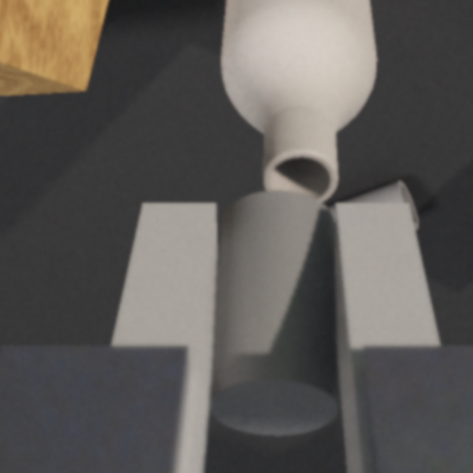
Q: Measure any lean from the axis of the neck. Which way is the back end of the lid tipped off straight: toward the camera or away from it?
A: The back end is tipped away from the camera.
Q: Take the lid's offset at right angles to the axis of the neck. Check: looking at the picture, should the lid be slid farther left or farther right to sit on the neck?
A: Farther right
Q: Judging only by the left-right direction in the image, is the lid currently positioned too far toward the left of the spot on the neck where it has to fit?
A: Yes
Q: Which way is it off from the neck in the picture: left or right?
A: Left
